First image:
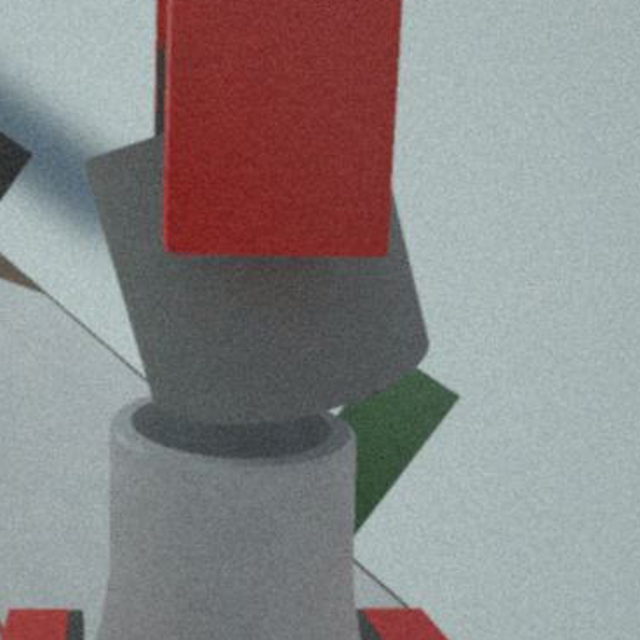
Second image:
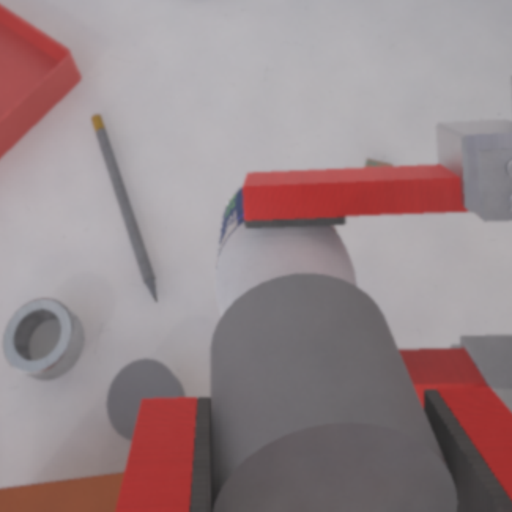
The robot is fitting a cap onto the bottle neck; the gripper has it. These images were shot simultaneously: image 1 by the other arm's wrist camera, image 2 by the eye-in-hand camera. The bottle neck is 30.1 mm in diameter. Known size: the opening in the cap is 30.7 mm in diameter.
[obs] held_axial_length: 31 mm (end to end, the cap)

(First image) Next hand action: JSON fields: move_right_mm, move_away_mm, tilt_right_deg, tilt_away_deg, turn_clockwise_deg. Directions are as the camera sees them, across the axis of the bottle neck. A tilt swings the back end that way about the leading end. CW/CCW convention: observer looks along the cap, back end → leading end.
{"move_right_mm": -6.6, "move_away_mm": -1.9, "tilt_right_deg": 15, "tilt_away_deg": 6, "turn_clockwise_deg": 0}
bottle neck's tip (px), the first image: [228, 420]
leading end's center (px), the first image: [282, 363]
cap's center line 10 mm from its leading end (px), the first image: [262, 288]
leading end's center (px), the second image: [300, 349]
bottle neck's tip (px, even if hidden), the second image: [300, 365]
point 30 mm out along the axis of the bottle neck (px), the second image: [320, 471]
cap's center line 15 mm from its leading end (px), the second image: [314, 418]
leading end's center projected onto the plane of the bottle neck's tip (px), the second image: [296, 331]
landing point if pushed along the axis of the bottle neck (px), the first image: [281, 419]
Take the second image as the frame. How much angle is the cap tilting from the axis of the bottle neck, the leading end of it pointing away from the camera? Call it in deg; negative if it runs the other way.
-16
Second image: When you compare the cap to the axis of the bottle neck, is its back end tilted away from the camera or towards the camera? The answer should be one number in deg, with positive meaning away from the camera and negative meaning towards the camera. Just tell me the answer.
+16
